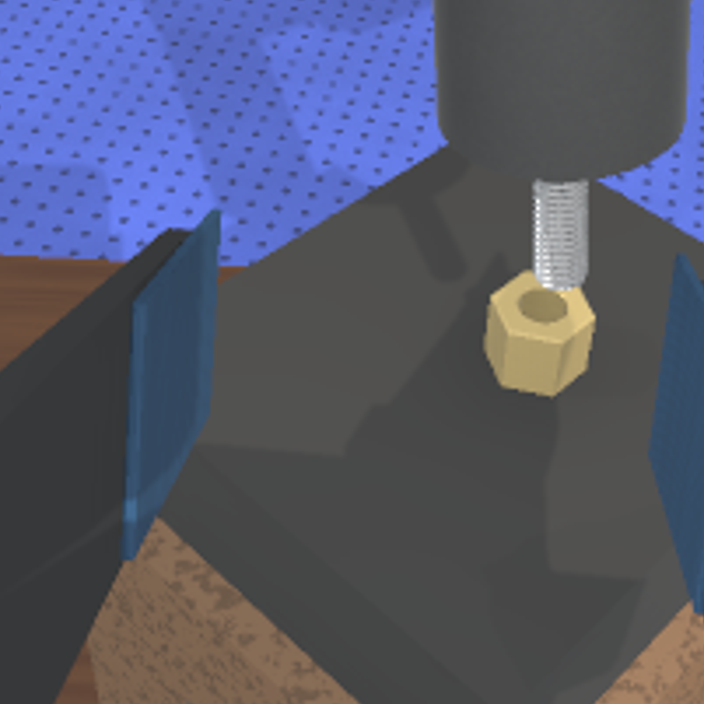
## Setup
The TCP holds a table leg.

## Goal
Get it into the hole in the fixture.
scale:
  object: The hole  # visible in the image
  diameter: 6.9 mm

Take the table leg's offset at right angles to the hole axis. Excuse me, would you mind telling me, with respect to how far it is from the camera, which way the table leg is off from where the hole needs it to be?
Too near the camera

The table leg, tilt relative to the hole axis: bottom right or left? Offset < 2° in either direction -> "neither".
right

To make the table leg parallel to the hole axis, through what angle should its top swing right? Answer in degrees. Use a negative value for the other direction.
7

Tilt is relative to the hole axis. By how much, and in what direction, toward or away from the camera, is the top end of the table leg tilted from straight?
3° away from the camera

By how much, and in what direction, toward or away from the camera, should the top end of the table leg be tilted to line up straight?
3° toward the camera
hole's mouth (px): (543, 304)
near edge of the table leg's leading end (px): (557, 292)
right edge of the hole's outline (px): (567, 308)
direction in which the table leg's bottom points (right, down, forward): [0.04, 0.81, 0.58]
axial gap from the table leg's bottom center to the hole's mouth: 25.3 mm
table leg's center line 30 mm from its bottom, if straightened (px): (595, 58)
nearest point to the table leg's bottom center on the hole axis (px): (564, 162)
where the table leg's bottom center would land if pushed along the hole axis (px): (537, 421)
